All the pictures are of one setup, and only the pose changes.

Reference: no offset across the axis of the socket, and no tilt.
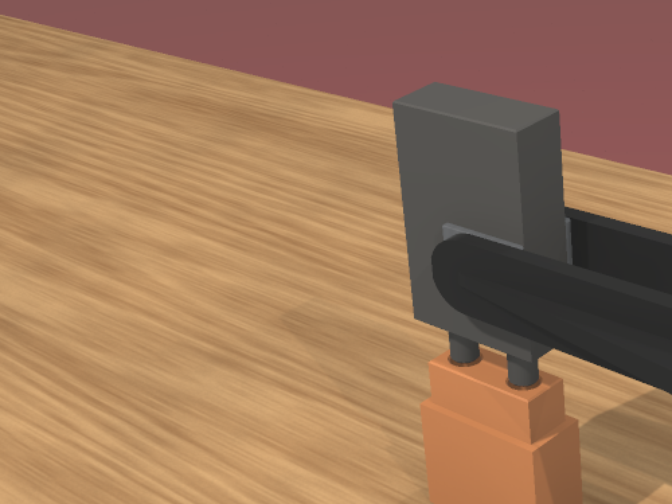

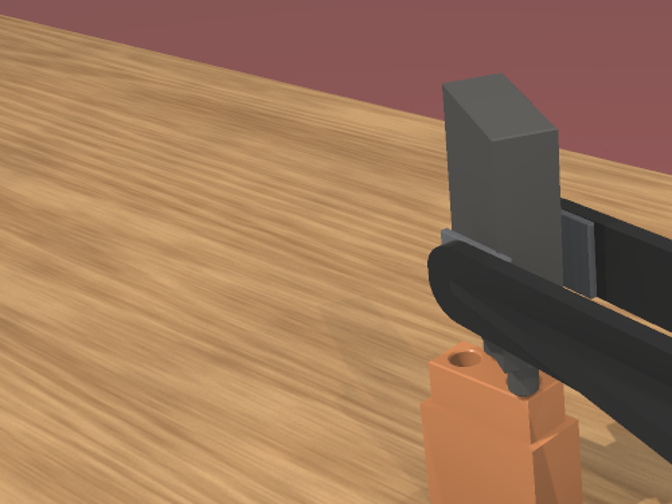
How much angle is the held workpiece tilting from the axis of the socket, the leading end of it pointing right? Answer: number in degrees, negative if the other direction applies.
-1
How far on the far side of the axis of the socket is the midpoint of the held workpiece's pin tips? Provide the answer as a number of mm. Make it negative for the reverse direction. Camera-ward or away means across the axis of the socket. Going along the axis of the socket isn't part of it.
-3.4
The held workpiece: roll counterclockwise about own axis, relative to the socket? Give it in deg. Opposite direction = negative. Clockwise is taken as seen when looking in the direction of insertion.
-32
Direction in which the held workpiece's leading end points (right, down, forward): [0.12, 0.90, 0.43]

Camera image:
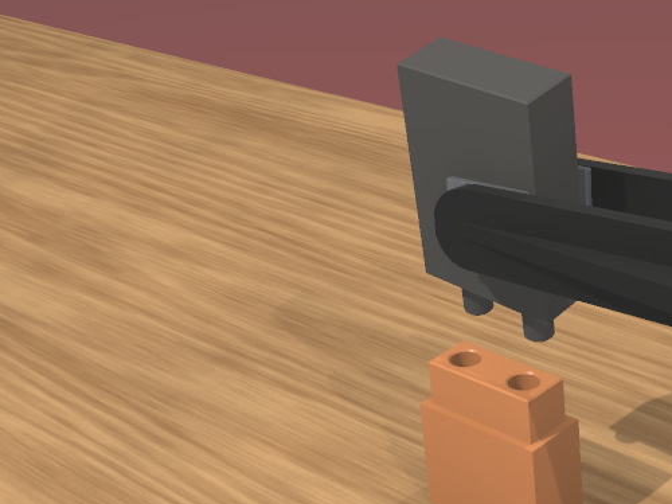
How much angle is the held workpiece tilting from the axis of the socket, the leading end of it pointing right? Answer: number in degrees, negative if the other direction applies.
2
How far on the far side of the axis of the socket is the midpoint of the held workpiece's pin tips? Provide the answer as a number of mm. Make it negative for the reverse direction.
0.6
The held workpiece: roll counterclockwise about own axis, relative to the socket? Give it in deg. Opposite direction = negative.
0
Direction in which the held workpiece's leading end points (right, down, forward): [0.18, 0.83, 0.53]

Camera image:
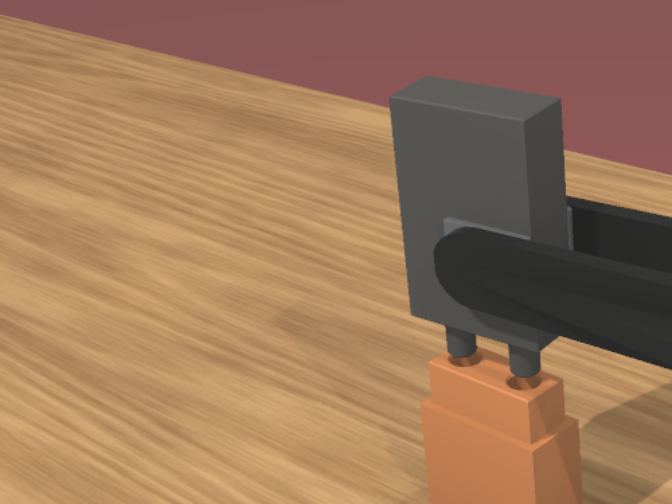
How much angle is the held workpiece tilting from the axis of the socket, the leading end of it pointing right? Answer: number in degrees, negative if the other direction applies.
0
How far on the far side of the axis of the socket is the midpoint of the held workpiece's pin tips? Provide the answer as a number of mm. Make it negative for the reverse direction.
-0.1
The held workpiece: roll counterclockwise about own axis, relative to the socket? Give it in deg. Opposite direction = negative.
6
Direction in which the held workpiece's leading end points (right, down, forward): [0.13, 0.90, 0.41]

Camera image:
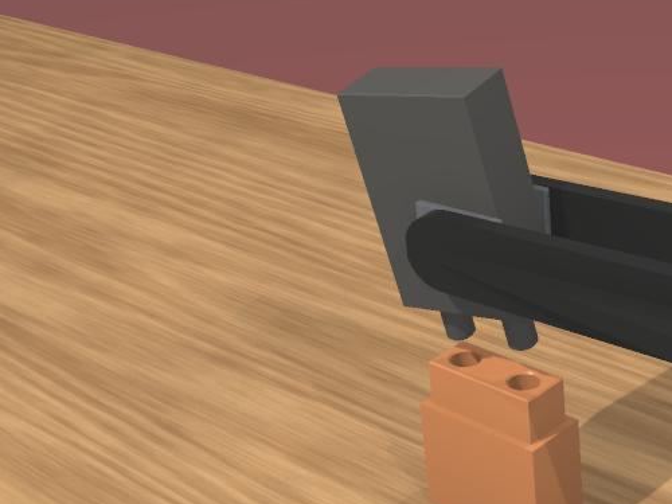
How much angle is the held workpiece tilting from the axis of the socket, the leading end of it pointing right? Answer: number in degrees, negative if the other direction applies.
10
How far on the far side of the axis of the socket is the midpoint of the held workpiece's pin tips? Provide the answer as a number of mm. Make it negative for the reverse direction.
0.0
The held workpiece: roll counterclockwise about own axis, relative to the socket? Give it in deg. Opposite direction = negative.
6
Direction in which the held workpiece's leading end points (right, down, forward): [0.31, 0.87, 0.39]

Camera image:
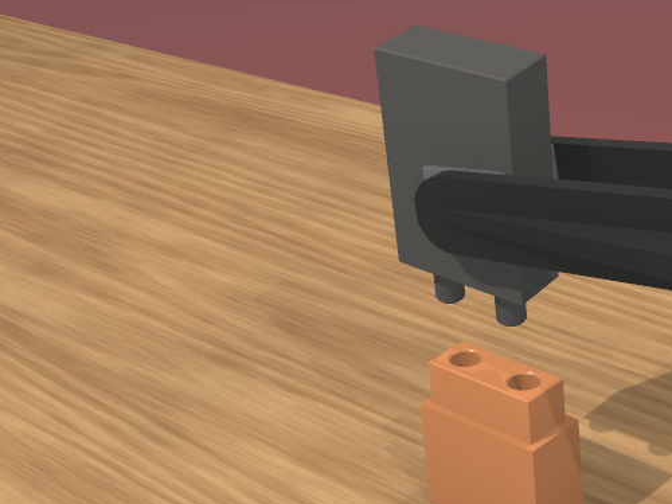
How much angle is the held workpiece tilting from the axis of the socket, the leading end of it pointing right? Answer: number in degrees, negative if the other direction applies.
0
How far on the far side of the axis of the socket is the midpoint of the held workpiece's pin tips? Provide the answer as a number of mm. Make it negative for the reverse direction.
5.7
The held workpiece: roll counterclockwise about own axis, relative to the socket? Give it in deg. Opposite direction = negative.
3
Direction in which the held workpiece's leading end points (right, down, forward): [0.15, 0.86, 0.49]

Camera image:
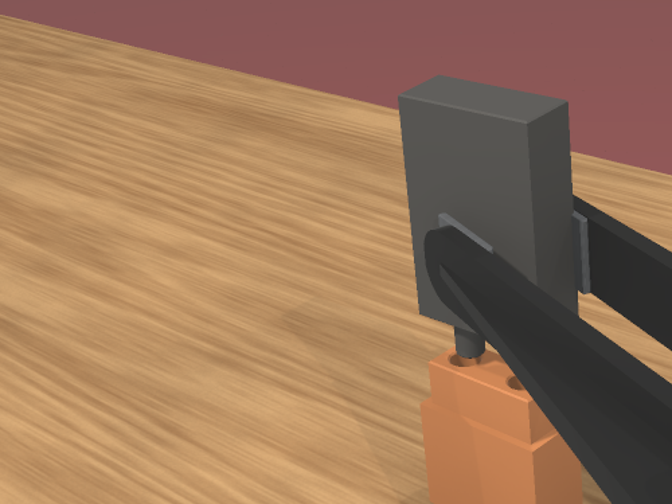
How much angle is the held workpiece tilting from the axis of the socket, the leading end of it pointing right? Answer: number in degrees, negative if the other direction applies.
0
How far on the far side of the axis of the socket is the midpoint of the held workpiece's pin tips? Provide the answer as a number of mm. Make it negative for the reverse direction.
-1.3
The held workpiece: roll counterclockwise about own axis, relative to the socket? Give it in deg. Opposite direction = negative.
2
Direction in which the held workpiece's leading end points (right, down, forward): [0.13, 0.90, 0.41]

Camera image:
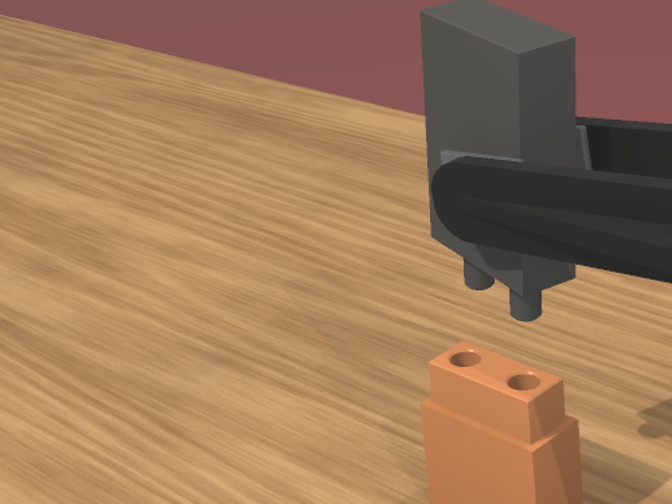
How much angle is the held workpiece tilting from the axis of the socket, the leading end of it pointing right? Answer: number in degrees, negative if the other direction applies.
-2
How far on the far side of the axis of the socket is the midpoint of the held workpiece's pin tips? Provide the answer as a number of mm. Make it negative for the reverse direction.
-2.7
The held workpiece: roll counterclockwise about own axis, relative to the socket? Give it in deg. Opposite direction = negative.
-14
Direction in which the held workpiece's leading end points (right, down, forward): [0.10, 0.89, 0.44]
